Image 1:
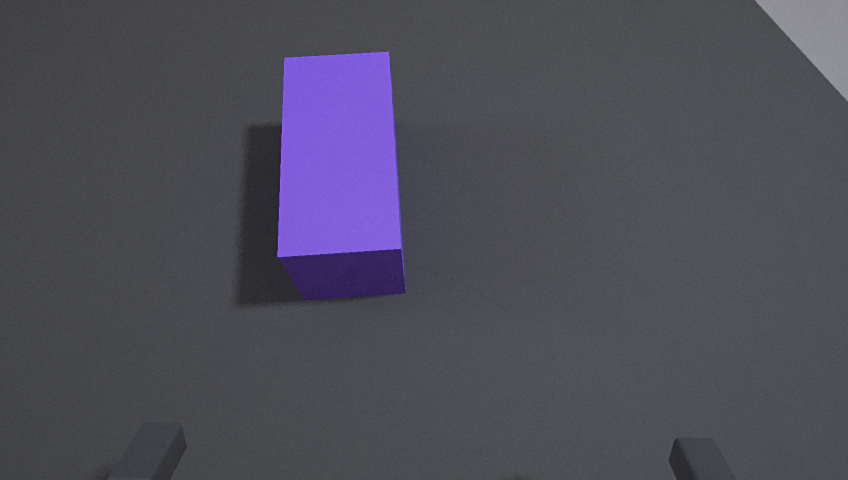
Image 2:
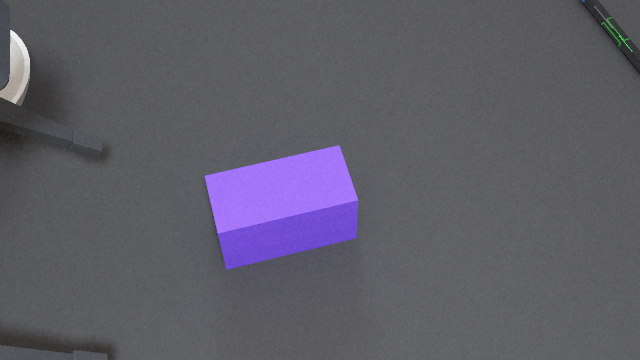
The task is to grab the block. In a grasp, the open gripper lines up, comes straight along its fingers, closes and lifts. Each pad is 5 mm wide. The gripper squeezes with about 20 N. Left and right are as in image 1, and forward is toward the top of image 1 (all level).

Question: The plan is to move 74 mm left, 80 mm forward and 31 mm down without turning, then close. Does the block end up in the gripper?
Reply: No

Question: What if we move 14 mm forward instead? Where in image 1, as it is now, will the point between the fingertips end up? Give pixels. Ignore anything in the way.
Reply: (426, 378)

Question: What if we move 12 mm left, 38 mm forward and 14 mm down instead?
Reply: (380, 291)

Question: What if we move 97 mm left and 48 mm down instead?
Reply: (95, 454)

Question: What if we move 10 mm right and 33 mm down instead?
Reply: (464, 451)
